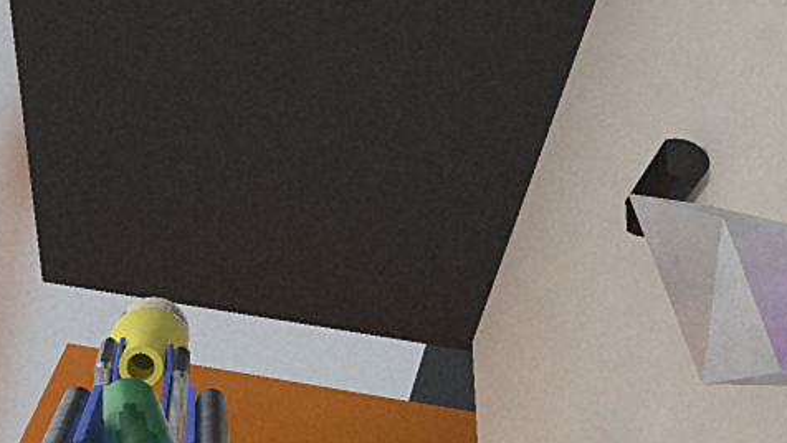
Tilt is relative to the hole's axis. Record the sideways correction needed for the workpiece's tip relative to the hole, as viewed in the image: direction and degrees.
Right, 8°
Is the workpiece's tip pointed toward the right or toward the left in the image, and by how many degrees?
Toward the left, 8°
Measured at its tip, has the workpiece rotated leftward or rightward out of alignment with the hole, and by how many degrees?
Leftward, 8°
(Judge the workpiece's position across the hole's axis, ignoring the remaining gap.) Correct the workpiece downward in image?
Yes
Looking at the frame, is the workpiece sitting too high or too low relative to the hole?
Too high
